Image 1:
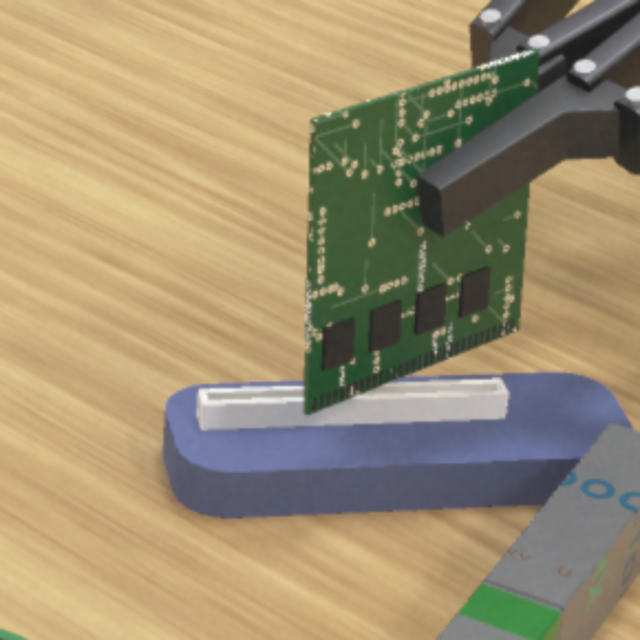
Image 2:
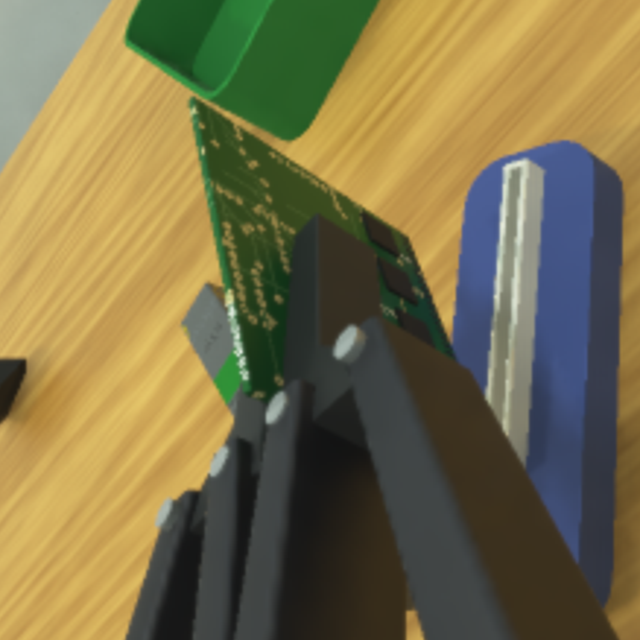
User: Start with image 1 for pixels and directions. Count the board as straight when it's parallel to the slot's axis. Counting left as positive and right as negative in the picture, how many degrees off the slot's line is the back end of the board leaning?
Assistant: 4°
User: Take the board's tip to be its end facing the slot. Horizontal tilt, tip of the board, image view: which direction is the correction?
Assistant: Left
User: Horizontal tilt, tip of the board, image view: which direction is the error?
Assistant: Right
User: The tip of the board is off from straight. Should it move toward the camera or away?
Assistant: away
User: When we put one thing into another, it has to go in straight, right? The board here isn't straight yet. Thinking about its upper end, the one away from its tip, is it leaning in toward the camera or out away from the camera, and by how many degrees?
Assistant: Out away from the camera, 4 degrees.
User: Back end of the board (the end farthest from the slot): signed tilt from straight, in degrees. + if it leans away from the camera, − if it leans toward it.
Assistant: 4°
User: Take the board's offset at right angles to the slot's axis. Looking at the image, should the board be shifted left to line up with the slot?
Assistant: Yes
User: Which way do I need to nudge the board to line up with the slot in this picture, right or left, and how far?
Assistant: Left, 12.9 mm
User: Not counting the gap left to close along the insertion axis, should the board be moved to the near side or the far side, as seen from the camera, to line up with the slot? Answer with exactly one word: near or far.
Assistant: far
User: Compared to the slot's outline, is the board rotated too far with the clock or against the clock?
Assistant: against
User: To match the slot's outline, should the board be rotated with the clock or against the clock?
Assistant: with
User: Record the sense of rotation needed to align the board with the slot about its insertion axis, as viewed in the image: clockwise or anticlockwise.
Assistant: clockwise
